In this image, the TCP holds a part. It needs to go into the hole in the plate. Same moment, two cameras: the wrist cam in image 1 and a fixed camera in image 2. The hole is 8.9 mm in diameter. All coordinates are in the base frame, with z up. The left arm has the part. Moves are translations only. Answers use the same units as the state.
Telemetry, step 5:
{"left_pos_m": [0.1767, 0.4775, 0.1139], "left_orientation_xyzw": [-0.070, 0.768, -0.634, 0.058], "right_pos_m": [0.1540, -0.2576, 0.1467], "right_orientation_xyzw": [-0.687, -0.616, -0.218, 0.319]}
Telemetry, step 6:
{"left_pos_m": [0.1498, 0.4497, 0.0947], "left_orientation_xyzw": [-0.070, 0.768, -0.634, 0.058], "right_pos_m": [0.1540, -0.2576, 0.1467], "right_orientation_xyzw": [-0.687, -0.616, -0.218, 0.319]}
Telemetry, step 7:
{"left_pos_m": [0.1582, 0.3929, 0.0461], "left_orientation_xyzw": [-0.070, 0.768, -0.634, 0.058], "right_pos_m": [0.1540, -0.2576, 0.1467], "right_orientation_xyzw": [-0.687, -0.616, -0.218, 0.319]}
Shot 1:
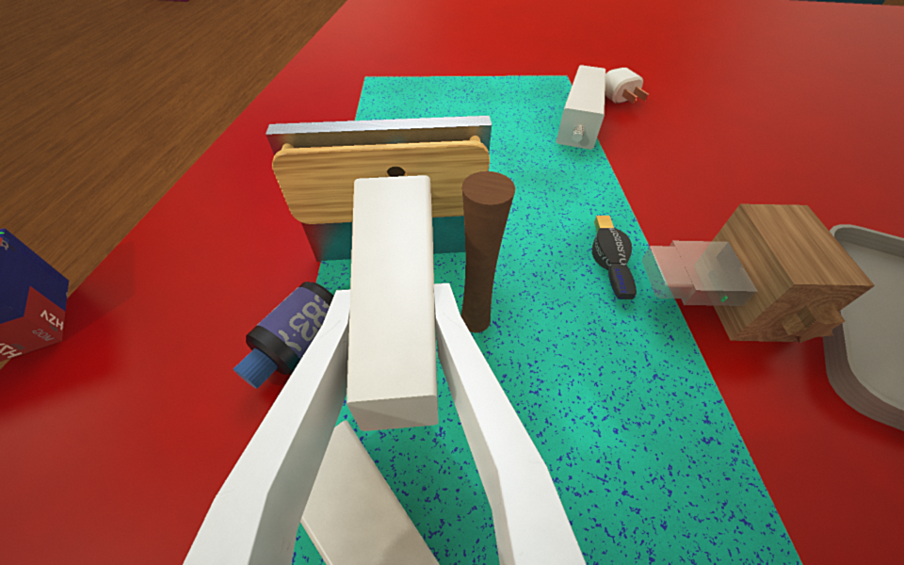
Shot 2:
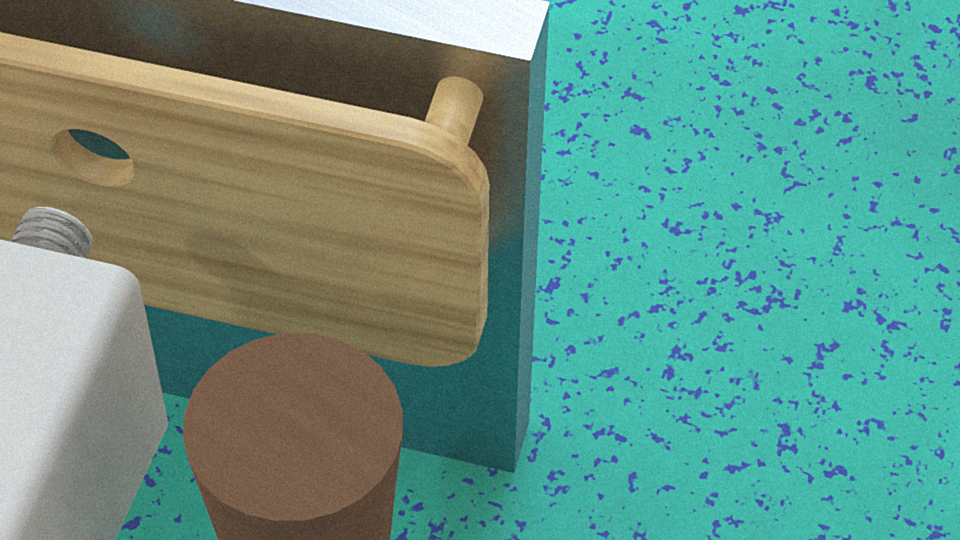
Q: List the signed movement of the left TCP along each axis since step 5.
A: [-0.0185, -0.0846, -0.0678]
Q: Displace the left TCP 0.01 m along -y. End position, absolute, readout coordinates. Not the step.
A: [0.1582, 0.3829, 0.0461]
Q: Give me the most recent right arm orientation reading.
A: [-0.687, -0.616, -0.218, 0.319]
